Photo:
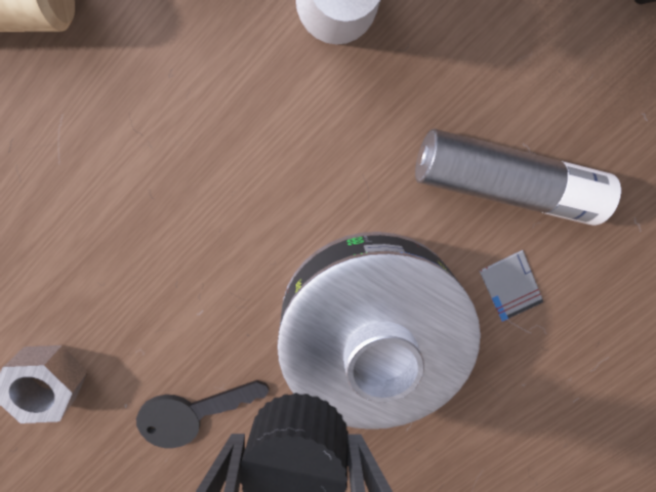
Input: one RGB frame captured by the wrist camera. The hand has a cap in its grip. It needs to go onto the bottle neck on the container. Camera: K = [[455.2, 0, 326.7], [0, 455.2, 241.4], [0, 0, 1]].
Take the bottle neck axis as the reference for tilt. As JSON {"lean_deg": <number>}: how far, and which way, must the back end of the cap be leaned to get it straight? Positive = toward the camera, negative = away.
{"lean_deg": -2}

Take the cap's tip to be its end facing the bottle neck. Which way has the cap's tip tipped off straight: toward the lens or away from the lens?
Away from the lens, by 2°.

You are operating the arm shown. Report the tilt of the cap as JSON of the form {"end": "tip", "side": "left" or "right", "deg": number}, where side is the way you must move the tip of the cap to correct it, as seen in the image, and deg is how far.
{"end": "tip", "side": "left", "deg": 5}

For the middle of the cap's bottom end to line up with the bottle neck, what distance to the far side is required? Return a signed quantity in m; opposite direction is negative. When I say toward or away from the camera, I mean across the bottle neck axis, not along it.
-0.0153

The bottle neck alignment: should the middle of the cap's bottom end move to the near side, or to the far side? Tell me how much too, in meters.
Near side, 0.0153 m
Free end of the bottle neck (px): (385, 370)
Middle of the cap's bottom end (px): (300, 433)
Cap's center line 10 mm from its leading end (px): (296, 457)
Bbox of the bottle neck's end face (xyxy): [347, 338, 423, 401]
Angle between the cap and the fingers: 6 degrees
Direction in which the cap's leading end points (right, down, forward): [0.05, -0.32, 0.95]
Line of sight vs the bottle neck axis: 37 degrees
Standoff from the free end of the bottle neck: 0.0067 m
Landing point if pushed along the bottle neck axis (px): (300, 418)
